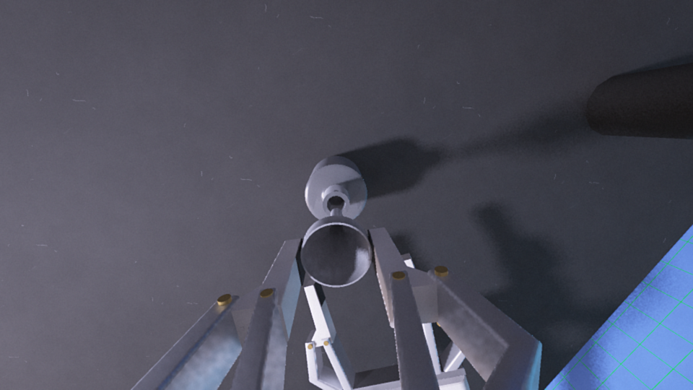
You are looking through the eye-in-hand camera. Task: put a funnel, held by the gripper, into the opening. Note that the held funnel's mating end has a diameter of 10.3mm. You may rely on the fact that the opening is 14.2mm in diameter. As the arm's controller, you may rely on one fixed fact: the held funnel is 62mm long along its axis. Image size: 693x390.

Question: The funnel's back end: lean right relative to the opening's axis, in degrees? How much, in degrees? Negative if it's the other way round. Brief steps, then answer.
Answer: Tip at (336, 213)
50 mm back along its center line: (336, 244)
If it were straight, that would be at (336, 244)
The difference has a component of 0.1 px right
At about 1.87 px/mm, that's 0.1 / 1.87 = 0.1 mm
Its back end leans asin(0.1 / 50) = 0° that way
=> 0
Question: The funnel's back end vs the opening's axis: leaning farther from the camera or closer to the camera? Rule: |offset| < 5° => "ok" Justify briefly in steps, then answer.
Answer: If it were straight, the funnel would be seen about 20° from end-on
It's seen about 20° from end-on
Its back end leans 20 - 20 = 0°
=> ok
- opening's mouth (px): (336, 204)
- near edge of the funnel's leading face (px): (336, 208)
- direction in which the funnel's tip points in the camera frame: [-0.03, -0.27, 0.96]
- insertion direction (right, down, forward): [-0.03, -0.27, 0.96]
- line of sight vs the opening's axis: 18°
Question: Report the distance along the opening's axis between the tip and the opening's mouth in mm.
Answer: Unclear at this size: about 7 to 29 mm. A closer look would settle it.
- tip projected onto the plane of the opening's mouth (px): (336, 207)
